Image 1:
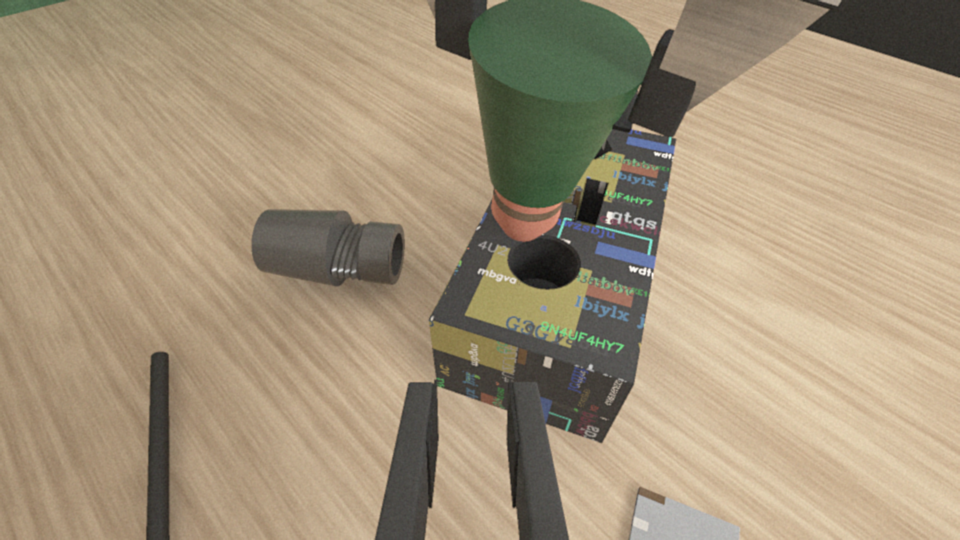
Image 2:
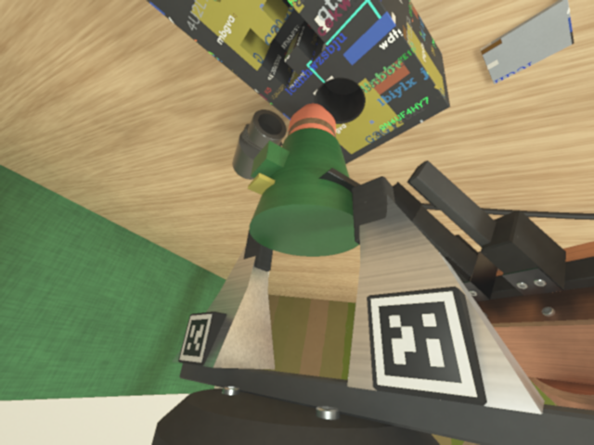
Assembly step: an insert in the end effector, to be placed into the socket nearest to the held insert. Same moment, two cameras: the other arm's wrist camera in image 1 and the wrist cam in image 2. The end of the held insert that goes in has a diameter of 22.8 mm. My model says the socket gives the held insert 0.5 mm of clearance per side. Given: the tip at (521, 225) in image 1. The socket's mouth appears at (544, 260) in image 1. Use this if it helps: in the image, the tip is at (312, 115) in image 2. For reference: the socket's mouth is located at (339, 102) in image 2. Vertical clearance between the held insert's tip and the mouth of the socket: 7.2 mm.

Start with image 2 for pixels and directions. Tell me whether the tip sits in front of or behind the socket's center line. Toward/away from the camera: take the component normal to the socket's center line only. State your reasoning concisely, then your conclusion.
Image 2: tip at (312, 115), socket at (339, 102)
Image 1: tip at (521, 225), socket at (544, 260)
Let g be the gap along the axis, d the offset away from image 2's camera, and s the offset to the right in image 2
s ≈ -11.7 mm
In image 2 it looks 7.3 mm out along the axis: 0.58 g + 0.81 d + 0.06 s = 7.3
In image 1 it looks 10.9 mm out along the axis: 0.67 g - 0.35 d - 0.66 s = 10.9
Solving: g = 7.2 mm, d = 4.7 mm
So: behind
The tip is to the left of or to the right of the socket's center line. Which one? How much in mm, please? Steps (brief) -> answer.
Tip at (312, 115), socket at (339, 102)
Gap along the axis ≈ 7.2 mm
Pushed straight in, it lands at (314, 106)
Its miss has a component of 23.0 px to the left
Scale that way ≈ 1.96 px/mm
Offset = 23.0 / 1.96 = 11.7 mm
So: 11.7 mm left
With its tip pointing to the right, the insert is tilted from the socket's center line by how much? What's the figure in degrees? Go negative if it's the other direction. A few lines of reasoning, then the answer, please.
Tip at (312, 115)
50 mm back along its center line: (308, 197)
If it were straight, that would be at (293, 196)
The difference has a component of 14.9 px to the right
At about 2.44 px/mm, that's 14.9 / 2.44 = 6.1 mm
Its back end leans asin(6.1 / 50) = 7° that way, so its tip points to the left
So: -7
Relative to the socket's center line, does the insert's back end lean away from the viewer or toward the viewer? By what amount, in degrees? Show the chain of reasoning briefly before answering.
Tip at (312, 115)
50 mm back along its center line: (308, 197)
If it were straight, that would be at (293, 196)
The difference has a component of 1.3 px toward the viewer
At about 1.36 px/mm, that's 1.3 / 1.36 = 1.0 mm
Its back end leans asin(1.0 / 50) = 1° that way, so its tip points away from the viewer
So: 1° toward
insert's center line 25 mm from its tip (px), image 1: (532, 174)
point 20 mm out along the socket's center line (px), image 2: (334, 130)
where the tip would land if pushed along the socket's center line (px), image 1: (520, 239)
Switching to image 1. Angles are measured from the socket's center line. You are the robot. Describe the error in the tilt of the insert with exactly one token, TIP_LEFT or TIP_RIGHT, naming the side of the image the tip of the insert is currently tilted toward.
TIP_LEFT
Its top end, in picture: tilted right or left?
right
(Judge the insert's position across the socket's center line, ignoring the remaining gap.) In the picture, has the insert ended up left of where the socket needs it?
Yes
